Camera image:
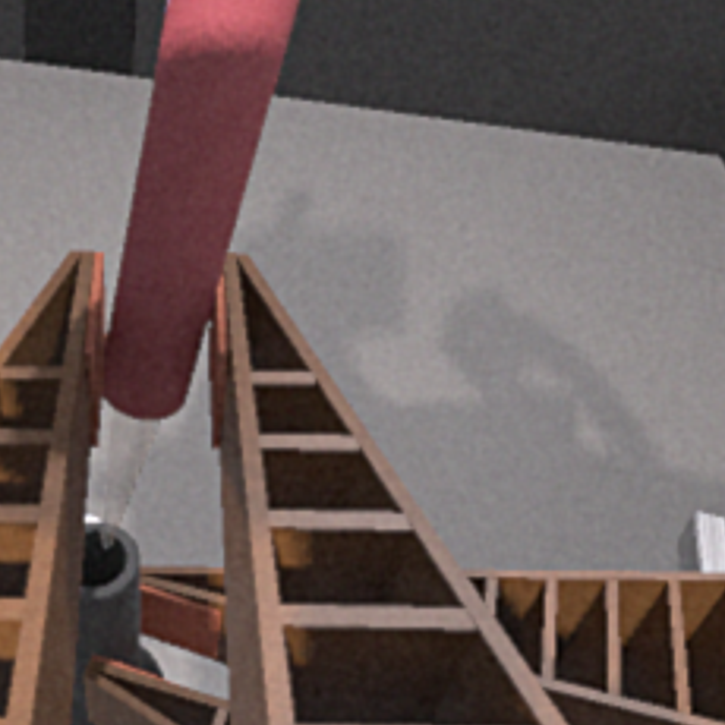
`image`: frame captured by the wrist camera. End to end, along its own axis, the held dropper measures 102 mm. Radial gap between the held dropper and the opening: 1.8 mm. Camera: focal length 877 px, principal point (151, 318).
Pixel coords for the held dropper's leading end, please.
(106, 544)
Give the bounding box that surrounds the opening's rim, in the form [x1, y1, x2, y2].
[59, 530, 127, 588]
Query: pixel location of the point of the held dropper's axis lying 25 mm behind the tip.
(130, 441)
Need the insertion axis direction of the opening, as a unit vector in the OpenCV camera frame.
[-0.01, 0.76, 0.65]
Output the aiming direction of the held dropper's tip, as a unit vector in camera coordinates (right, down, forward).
[-0.17, 0.75, 0.64]
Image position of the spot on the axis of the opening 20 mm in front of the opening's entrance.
(89, 481)
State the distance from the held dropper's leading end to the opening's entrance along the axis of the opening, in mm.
6.3 mm
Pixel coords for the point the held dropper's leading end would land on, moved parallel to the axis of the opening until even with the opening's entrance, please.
(107, 566)
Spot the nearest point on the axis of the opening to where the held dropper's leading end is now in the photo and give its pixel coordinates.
(92, 535)
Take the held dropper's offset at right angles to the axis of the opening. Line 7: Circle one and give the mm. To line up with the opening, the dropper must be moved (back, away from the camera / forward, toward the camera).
Back, away from the camera, 1.7 mm
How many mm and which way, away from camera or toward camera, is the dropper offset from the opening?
1.7 mm toward the camera.
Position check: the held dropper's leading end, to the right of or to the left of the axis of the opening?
Right
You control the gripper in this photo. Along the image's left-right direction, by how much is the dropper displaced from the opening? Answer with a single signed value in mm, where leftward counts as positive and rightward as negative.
-2.2 mm
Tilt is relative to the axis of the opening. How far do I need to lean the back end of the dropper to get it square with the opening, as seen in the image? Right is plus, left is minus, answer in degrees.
-9°
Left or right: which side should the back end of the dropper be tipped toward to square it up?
Left
